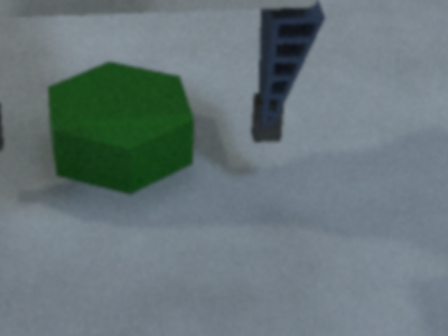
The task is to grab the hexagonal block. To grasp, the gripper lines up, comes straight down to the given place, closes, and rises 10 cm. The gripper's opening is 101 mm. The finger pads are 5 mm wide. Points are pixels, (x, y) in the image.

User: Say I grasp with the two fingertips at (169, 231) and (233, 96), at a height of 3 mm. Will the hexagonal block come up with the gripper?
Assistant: No
